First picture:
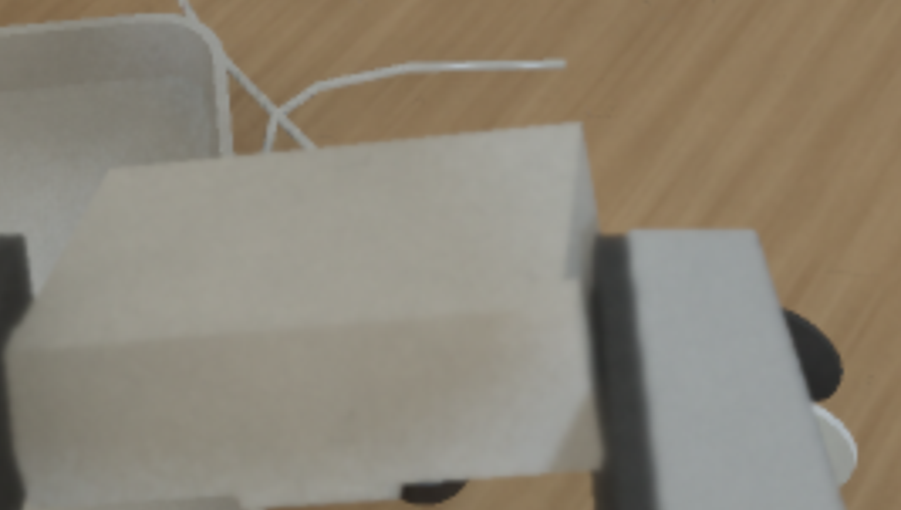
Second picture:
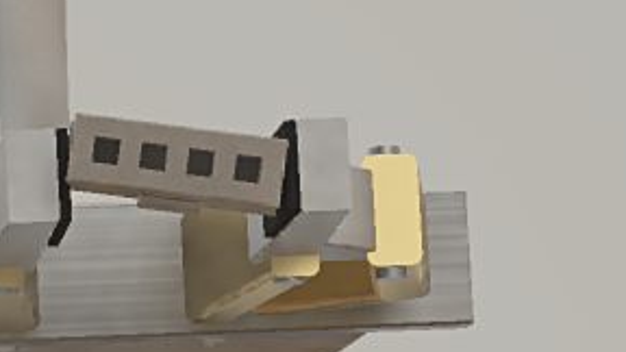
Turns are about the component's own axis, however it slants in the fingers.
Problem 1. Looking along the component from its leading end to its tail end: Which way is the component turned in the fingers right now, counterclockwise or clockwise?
Clockwise

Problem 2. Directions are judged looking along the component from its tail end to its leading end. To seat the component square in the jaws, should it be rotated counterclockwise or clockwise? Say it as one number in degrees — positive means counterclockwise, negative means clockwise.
-10

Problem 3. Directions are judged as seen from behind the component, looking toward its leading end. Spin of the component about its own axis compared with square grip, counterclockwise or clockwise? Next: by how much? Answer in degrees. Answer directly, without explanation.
Counterclockwise, 10°

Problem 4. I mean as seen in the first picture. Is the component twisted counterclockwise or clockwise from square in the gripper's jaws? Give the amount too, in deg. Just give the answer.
Counterclockwise, 10°
